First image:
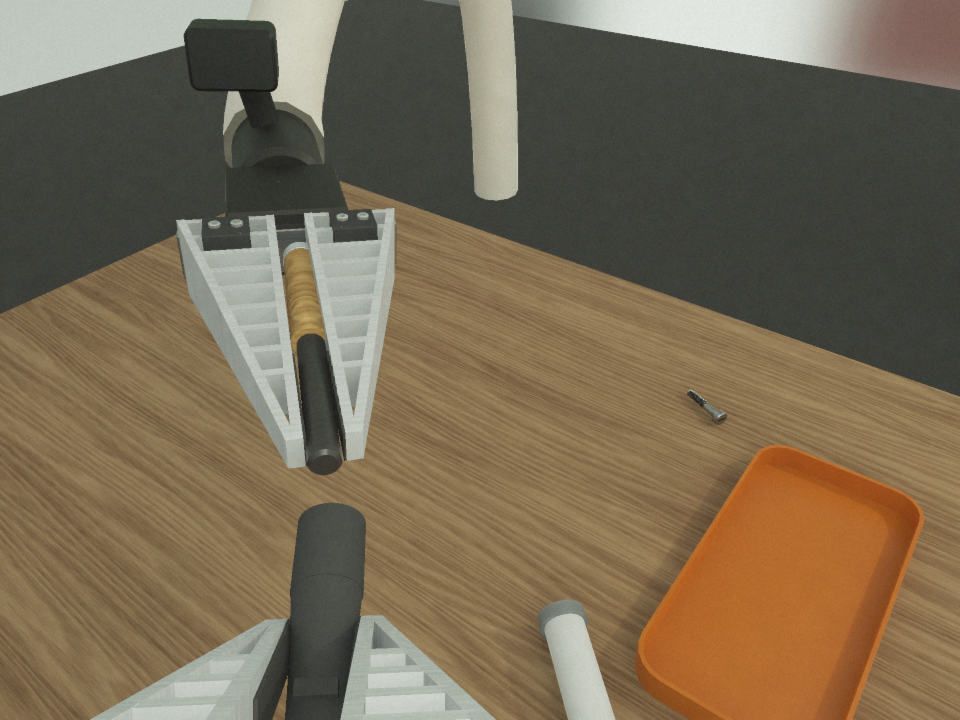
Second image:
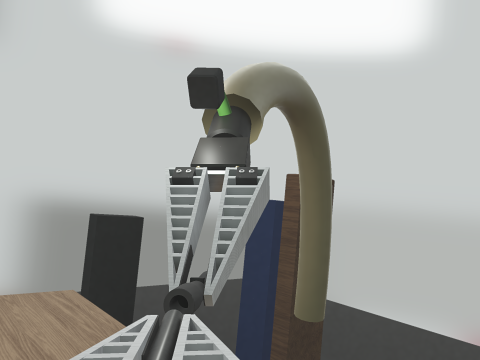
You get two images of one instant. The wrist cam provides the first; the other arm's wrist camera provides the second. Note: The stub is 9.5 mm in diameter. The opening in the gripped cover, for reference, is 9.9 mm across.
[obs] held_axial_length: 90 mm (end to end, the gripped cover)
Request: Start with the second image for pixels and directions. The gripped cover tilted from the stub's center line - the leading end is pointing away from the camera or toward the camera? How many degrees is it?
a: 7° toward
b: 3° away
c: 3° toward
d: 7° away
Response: c

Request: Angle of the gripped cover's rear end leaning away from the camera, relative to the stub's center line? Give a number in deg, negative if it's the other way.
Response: +3

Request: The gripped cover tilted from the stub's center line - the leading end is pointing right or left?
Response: left

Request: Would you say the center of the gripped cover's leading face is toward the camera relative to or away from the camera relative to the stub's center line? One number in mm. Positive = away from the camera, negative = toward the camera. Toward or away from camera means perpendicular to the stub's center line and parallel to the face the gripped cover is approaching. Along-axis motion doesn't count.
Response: -0.1
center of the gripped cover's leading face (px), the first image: [332, 523]
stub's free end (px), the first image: [325, 465]
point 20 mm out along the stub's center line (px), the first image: [331, 518]
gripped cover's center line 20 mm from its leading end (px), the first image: [326, 594]
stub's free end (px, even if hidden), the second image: [173, 319]
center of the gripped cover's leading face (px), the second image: [178, 304]
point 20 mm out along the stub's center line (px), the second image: [178, 306]
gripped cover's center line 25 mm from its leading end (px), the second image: [189, 296]
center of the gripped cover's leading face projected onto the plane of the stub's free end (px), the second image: [173, 318]
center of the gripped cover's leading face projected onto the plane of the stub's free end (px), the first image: [325, 464]
